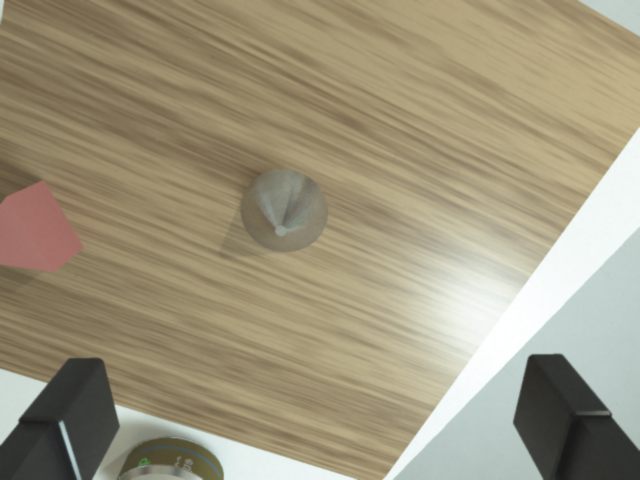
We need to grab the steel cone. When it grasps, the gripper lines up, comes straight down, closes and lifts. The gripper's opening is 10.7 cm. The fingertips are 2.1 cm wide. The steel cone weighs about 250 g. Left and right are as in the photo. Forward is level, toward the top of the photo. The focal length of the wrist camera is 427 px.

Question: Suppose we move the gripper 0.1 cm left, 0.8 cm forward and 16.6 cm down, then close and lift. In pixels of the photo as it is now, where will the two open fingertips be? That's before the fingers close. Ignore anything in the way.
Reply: (226, 187) and (400, 186)

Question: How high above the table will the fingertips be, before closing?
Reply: 1.2 cm

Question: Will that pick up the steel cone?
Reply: No

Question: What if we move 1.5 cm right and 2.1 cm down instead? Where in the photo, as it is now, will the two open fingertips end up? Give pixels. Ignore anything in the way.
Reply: (191, 343) and (536, 340)

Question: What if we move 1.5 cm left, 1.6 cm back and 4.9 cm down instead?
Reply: (135, 334) and (415, 332)

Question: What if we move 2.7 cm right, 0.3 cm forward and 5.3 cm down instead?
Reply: (245, 285) and (530, 283)

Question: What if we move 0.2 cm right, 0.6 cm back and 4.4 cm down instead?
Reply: (175, 319) and (469, 317)

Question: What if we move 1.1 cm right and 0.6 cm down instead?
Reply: (161, 379) and (549, 375)

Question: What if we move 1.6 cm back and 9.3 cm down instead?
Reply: (203, 279) and (427, 278)

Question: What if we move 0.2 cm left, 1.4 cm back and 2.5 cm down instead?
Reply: (147, 371) and (472, 368)
